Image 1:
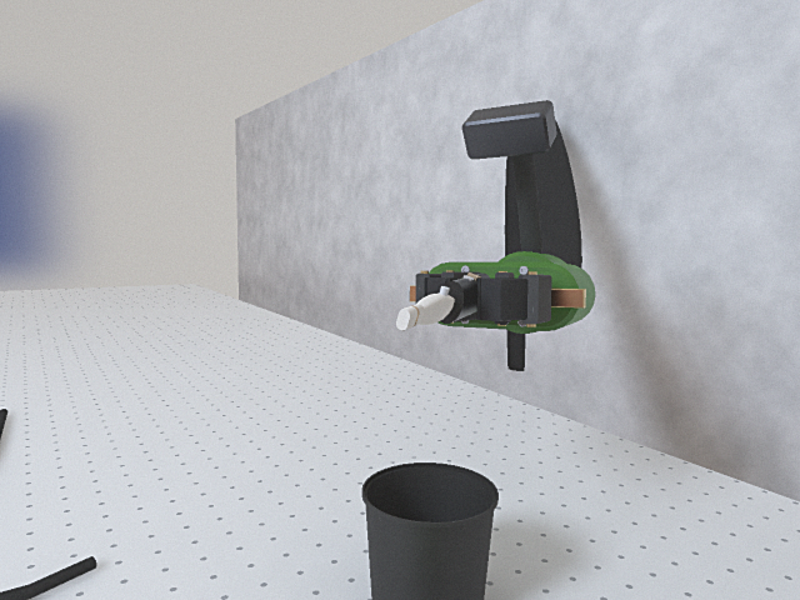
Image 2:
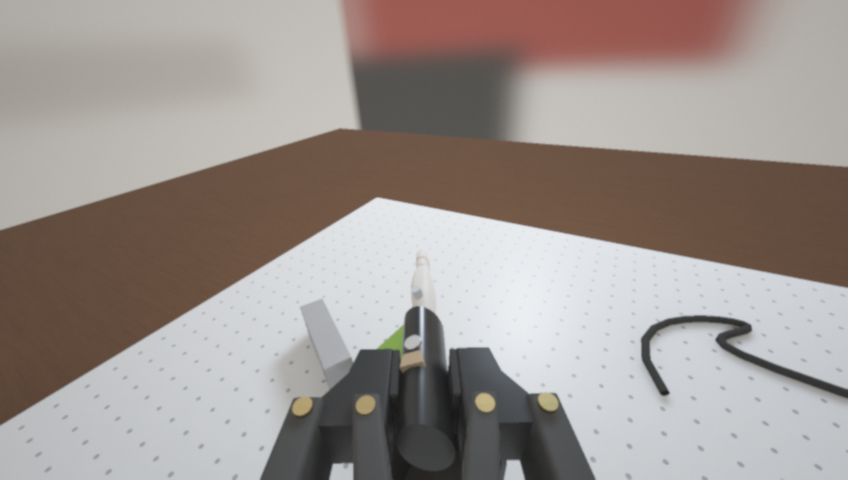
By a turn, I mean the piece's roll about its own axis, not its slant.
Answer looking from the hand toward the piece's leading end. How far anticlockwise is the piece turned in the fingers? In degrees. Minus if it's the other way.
19.1

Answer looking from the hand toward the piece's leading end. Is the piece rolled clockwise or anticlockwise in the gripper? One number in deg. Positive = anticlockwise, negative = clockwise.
19.1
